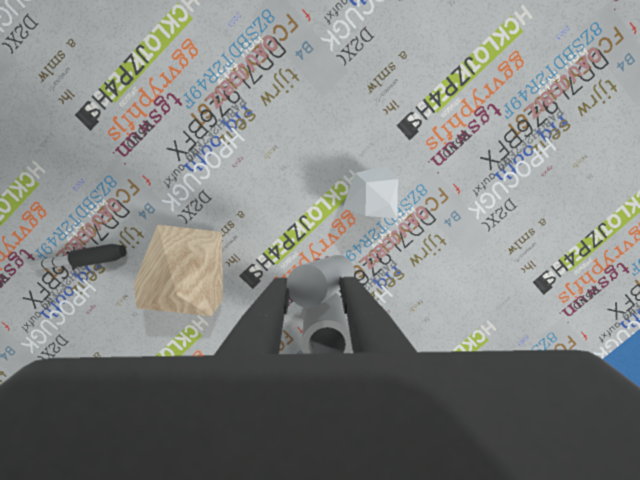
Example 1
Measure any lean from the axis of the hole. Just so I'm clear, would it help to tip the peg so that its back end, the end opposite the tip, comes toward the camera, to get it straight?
No
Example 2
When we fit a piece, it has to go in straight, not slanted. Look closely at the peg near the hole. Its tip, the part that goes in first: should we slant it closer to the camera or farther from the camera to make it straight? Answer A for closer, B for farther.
A
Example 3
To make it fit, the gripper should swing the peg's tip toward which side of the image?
Left
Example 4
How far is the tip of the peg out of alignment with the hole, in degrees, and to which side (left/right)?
18 degrees, right
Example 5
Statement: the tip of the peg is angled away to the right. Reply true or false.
true
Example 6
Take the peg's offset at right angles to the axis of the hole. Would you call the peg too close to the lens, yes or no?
Yes
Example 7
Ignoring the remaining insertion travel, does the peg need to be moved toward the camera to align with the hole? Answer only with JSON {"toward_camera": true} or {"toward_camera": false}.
{"toward_camera": false}
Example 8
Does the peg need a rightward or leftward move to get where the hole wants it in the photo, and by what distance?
Leftward, 12.3 mm
